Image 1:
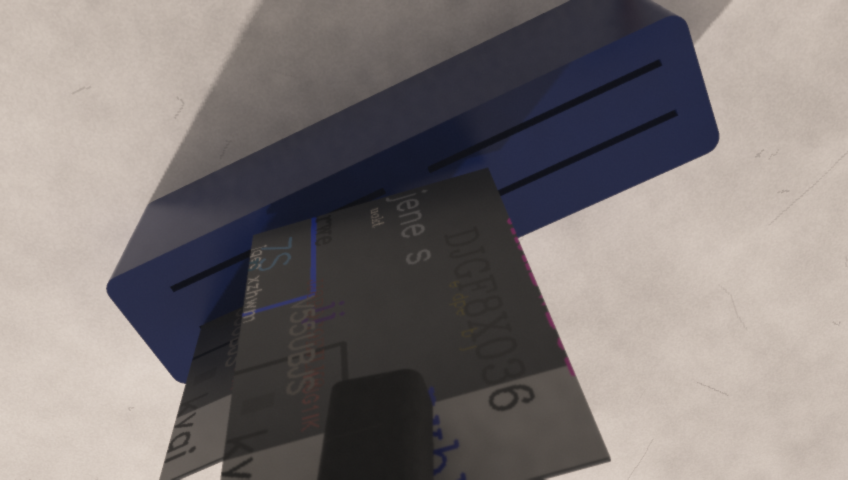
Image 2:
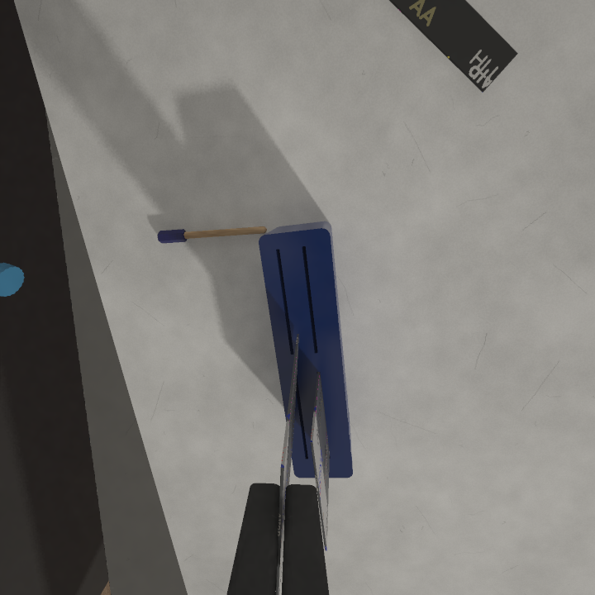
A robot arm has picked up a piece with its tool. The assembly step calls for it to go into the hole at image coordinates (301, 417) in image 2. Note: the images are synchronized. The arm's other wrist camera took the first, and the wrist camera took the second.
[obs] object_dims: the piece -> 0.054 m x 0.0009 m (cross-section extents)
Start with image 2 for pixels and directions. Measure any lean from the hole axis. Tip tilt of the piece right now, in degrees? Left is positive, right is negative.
+3.5°
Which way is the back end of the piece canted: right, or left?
It's canted right.
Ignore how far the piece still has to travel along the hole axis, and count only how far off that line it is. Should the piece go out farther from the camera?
Yes
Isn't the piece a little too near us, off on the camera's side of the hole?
Yes
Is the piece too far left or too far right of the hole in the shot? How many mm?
Left, 6 mm
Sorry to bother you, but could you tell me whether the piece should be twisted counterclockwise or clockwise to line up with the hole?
Counterclockwise
